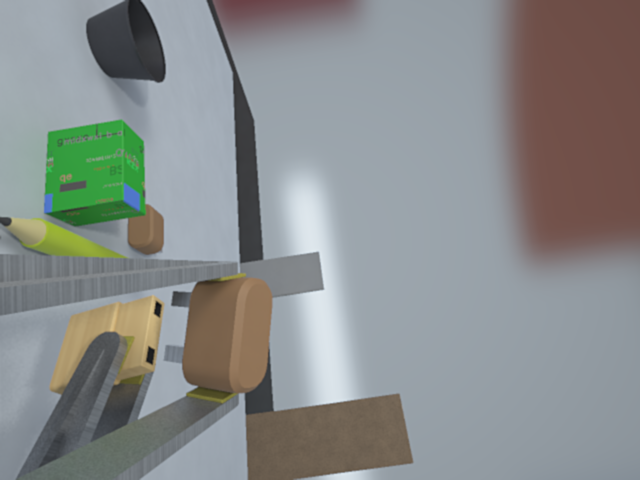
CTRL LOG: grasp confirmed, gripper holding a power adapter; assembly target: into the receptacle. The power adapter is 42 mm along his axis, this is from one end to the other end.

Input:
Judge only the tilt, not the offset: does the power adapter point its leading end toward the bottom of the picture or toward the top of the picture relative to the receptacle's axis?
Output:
Up
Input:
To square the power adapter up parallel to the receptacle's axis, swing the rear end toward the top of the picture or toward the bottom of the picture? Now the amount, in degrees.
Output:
16 deg up
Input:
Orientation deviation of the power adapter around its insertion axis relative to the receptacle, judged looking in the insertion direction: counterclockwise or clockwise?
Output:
counterclockwise
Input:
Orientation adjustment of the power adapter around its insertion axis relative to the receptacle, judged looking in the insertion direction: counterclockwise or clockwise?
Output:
clockwise
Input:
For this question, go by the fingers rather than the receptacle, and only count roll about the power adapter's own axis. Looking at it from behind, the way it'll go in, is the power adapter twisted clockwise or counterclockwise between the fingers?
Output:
clockwise
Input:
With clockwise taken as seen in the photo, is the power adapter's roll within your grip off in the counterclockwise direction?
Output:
No
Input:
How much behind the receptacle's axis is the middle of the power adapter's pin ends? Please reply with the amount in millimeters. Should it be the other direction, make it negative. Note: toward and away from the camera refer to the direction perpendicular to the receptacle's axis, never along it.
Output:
-6.0
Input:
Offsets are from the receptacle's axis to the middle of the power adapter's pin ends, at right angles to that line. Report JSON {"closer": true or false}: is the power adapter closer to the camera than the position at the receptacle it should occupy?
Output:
{"closer": true}
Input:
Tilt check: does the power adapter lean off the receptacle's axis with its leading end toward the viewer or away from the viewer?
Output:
Away
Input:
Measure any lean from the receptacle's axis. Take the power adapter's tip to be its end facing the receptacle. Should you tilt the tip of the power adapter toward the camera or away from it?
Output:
toward
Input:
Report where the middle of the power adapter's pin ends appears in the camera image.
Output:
(170, 325)
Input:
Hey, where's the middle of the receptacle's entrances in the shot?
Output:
(154, 331)
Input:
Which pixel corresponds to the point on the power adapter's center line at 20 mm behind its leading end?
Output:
(209, 329)
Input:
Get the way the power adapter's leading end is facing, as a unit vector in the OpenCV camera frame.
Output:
[-0.92, 0.00, 0.40]
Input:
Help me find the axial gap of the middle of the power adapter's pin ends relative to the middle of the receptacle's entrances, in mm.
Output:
12.4
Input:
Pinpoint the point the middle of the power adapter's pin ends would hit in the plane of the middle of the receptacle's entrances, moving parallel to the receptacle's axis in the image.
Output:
(145, 332)
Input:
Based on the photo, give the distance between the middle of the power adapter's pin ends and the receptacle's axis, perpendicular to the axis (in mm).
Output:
6.1
